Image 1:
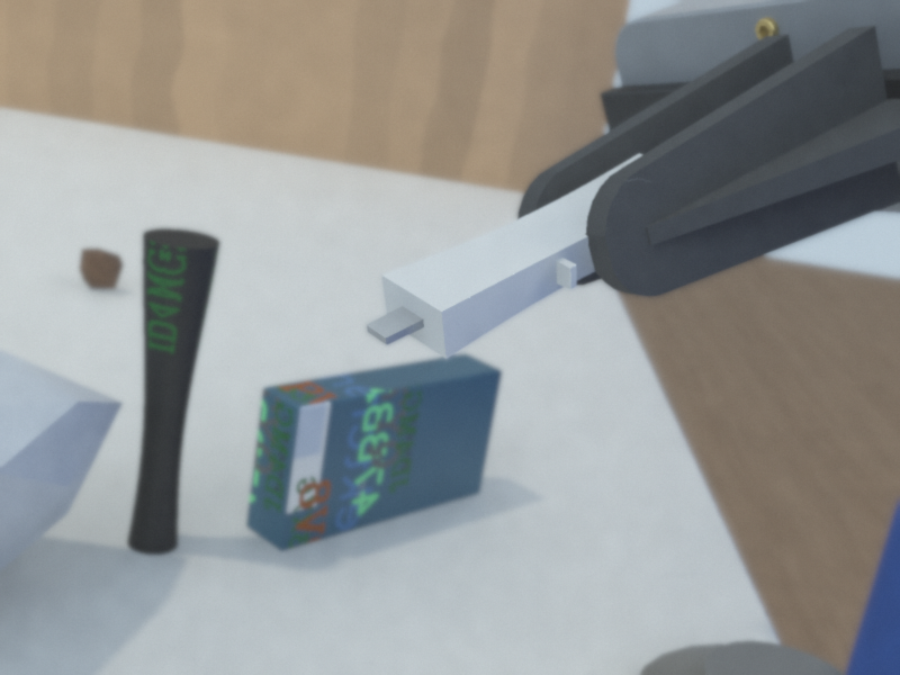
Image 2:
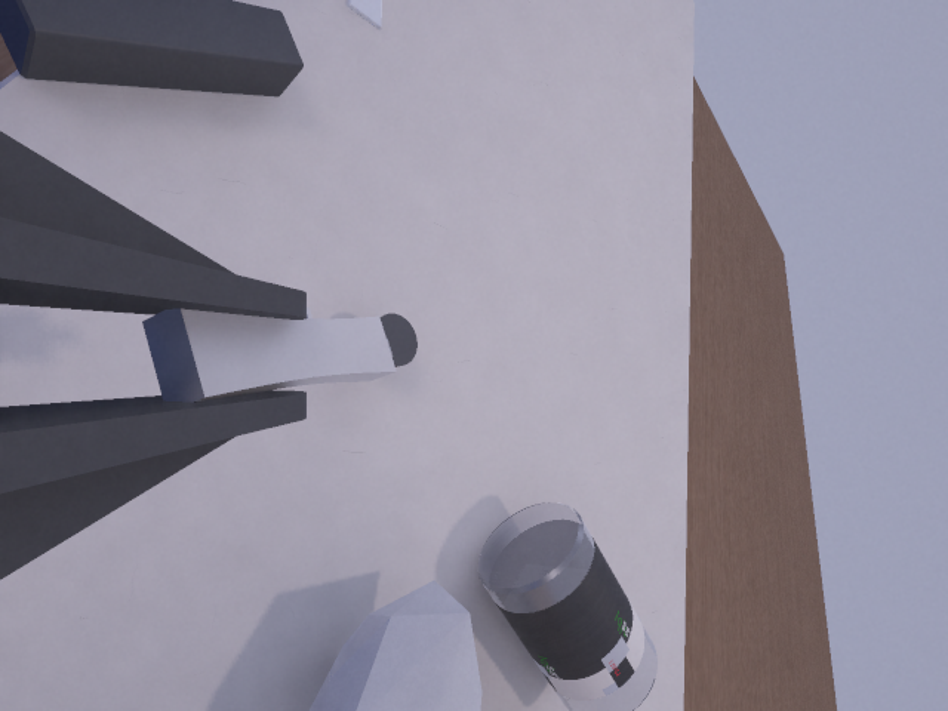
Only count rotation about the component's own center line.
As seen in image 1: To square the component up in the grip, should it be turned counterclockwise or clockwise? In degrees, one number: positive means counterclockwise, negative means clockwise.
18

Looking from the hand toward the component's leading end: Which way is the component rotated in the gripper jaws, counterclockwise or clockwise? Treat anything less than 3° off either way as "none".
counterclockwise

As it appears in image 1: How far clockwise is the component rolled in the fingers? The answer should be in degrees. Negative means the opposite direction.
18

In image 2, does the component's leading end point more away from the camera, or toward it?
away

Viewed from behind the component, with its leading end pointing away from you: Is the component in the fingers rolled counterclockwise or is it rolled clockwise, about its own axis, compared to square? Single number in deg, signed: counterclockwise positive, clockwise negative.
18

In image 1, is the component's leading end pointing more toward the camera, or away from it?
toward
